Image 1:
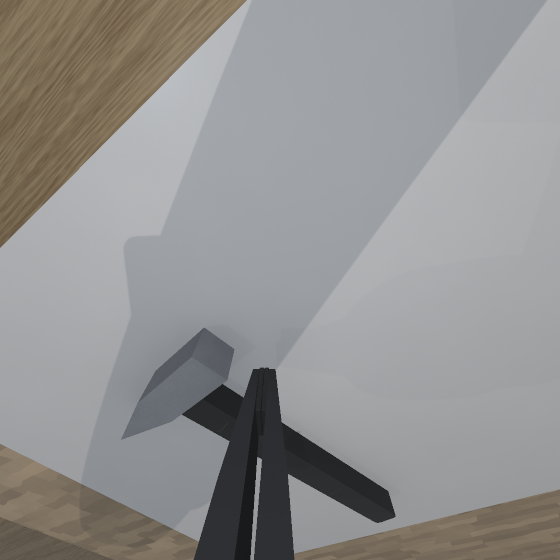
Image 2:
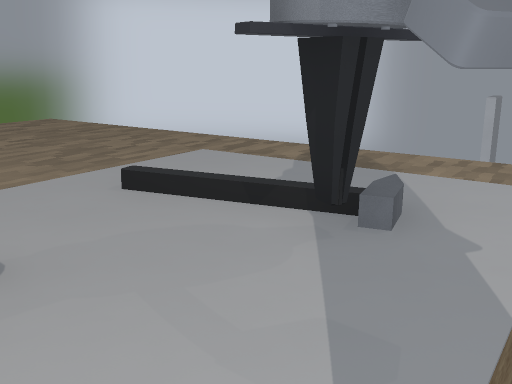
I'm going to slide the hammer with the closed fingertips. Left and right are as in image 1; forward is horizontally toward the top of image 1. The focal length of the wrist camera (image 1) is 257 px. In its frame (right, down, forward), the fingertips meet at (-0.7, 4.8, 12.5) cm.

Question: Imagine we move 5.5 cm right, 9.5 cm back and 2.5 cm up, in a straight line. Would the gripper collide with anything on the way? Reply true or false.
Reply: false

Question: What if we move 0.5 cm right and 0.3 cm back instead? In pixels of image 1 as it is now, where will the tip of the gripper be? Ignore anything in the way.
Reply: (275, 383)

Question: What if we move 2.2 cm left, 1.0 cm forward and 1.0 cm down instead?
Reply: (222, 348)

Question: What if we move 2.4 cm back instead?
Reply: (266, 411)

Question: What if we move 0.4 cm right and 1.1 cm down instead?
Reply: (274, 362)
